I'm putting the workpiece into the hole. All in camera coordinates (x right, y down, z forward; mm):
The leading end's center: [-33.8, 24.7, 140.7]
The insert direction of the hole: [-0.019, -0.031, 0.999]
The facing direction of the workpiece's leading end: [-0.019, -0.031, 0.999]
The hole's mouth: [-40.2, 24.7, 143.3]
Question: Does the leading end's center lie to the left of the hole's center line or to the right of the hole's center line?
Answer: Right
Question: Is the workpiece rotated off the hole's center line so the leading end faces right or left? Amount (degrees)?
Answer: 0.0°
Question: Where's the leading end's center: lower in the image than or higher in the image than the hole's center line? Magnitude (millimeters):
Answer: Higher, 0.1 mm
